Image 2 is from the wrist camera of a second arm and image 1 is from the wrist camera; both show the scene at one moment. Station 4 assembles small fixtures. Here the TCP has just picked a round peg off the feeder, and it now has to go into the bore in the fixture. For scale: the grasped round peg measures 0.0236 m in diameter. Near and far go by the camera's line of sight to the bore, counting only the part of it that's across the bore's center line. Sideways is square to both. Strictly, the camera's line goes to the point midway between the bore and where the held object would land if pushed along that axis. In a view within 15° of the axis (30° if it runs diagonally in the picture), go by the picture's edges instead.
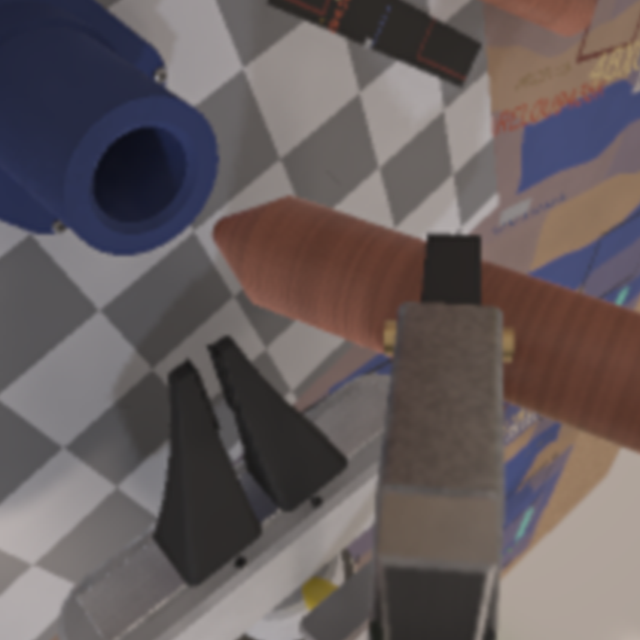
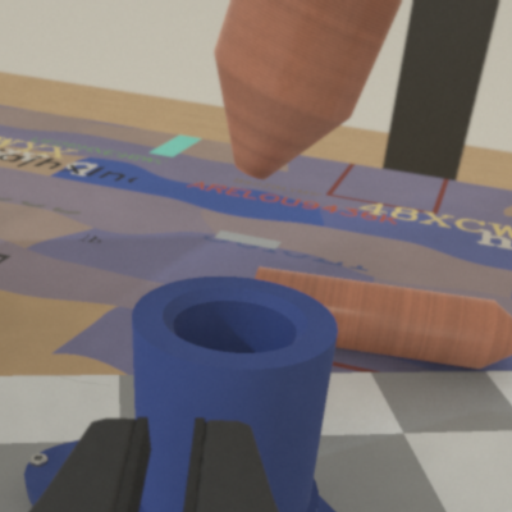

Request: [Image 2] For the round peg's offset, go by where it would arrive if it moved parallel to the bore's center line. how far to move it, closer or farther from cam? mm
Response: closer, 0.9 mm
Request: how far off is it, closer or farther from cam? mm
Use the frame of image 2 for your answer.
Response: farther, 0.9 mm
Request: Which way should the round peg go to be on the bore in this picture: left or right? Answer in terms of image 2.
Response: left
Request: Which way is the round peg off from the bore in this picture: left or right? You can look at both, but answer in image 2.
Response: right
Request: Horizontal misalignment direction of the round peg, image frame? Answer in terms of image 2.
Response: right
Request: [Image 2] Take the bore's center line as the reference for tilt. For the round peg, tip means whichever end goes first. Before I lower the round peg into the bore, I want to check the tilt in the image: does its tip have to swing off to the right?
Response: Yes
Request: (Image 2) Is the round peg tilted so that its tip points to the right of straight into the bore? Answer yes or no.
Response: no
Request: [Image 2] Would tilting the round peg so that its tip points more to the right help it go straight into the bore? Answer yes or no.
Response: yes
